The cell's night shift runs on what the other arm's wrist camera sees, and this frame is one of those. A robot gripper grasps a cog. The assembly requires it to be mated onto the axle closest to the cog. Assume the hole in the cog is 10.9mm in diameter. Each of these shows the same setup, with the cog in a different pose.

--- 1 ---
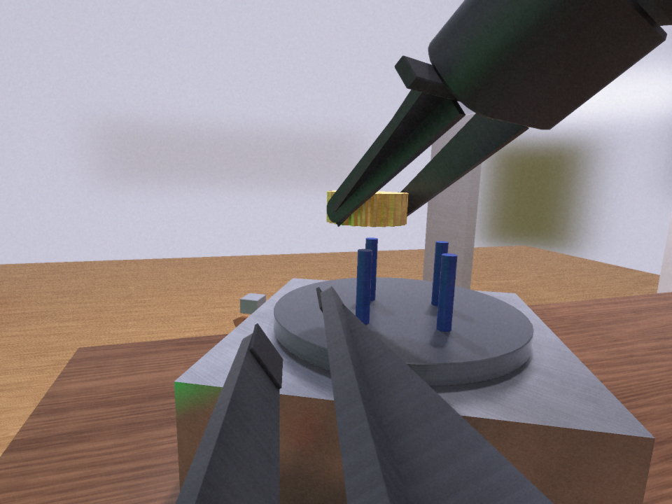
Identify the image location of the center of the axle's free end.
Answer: (365, 250)

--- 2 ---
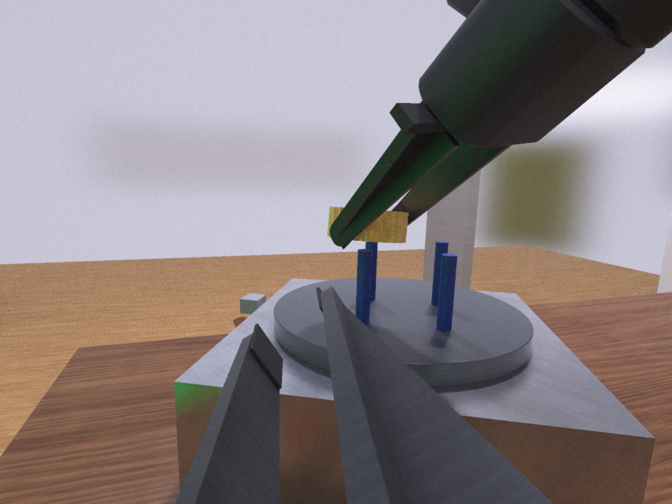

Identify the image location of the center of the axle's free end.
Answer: (365, 250)

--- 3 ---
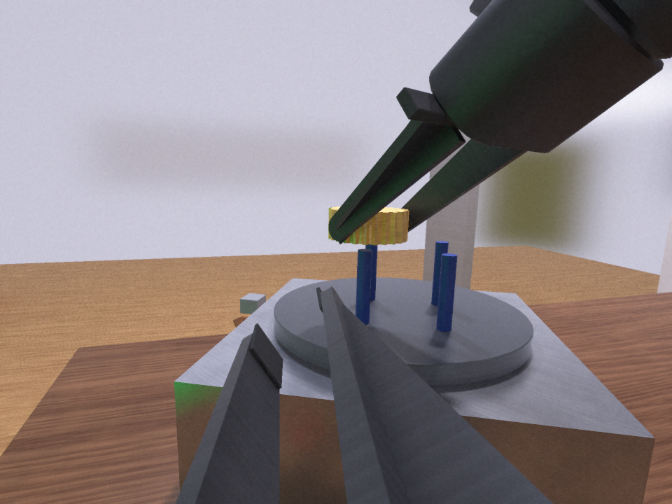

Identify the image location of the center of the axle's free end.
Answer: (365, 250)

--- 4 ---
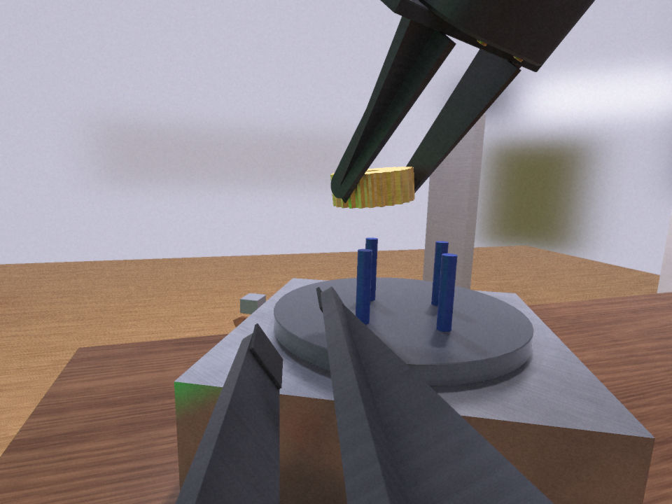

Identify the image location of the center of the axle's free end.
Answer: (365, 250)

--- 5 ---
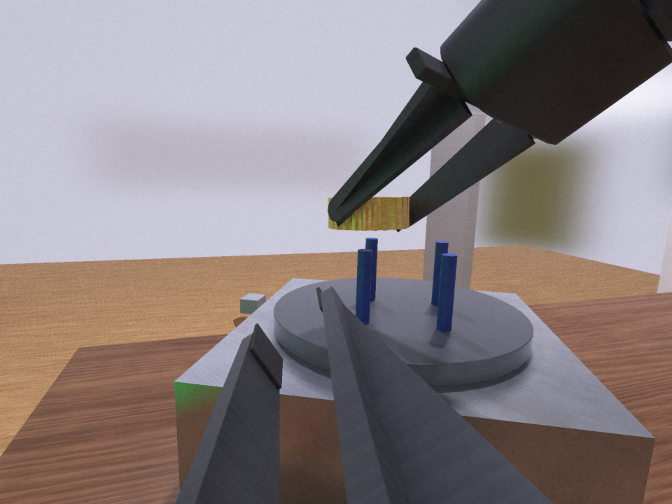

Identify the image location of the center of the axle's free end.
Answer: (365, 250)

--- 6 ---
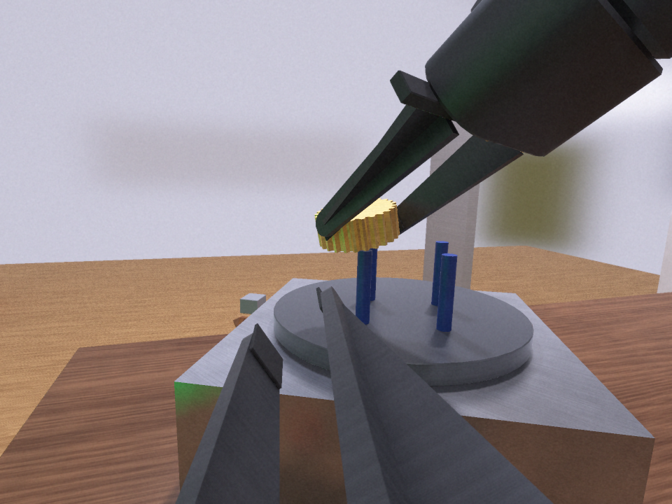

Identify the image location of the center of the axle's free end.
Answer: (365, 250)

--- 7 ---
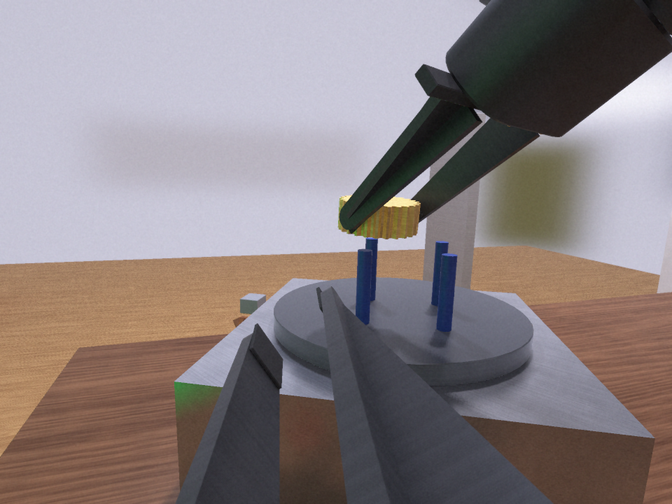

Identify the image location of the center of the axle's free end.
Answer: (365, 250)

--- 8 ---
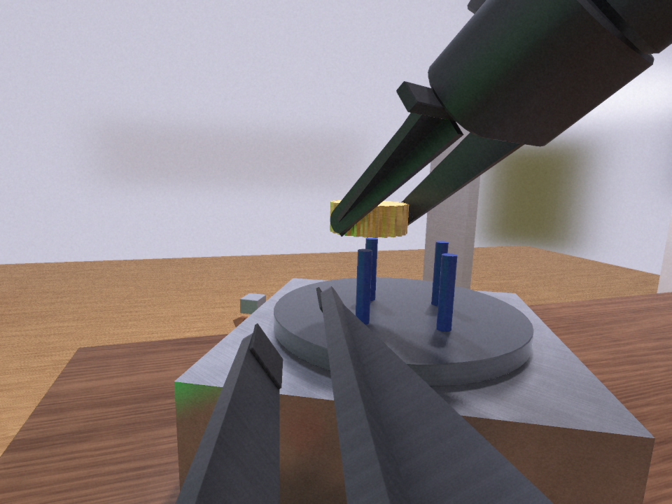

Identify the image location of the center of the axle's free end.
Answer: (365, 250)
